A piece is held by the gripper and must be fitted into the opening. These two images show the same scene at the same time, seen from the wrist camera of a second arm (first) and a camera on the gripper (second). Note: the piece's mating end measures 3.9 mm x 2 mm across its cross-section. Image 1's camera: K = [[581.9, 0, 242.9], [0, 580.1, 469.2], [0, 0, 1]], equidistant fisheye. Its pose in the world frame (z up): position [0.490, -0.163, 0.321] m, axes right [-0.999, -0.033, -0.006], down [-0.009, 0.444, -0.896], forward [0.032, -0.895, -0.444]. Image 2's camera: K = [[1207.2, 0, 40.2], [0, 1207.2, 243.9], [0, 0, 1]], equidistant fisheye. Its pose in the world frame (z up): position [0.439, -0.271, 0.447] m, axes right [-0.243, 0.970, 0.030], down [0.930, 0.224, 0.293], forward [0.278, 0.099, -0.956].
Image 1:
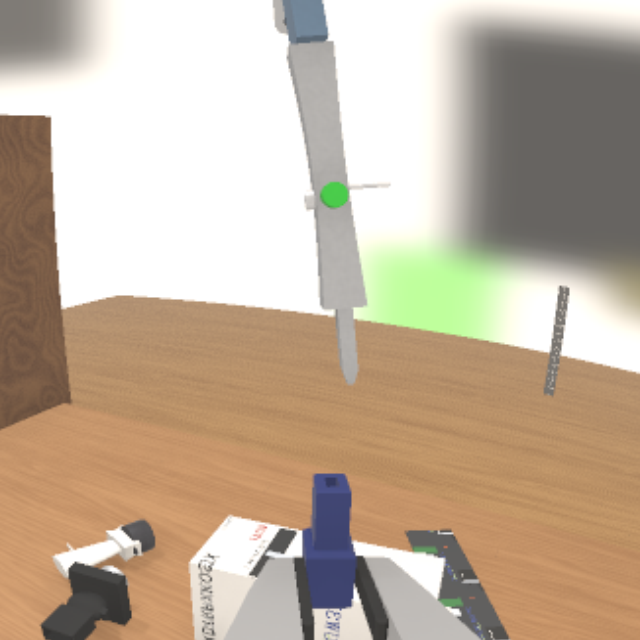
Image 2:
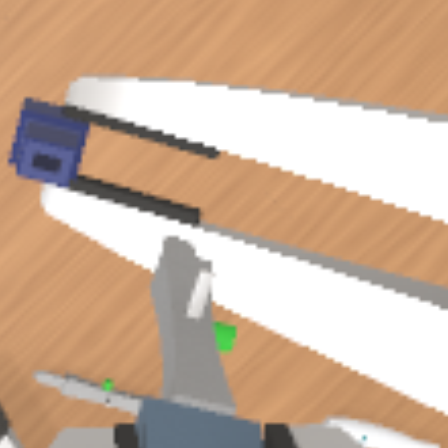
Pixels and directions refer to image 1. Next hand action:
Swing the piece's tail end 7 degrees right, pivoting on its tip. Shift the piece 2.1 mm left and 18.1 mm away from the camera. Then guide it straight in.
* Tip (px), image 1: (350, 382)
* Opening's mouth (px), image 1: (331, 481)
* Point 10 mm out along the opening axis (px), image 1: (334, 429)
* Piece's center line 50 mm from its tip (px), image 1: (304, 18)
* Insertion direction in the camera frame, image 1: [0.02, 0.92, 0.39]
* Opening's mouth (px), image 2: (46, 163)
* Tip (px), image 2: (176, 239)
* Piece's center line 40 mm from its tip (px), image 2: (194, 397)
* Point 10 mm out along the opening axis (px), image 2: (44, 179)
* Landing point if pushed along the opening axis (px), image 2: (164, 195)
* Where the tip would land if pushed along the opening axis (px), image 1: (342, 531)
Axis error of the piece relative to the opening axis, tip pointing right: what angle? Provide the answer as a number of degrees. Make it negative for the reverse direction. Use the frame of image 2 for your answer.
1
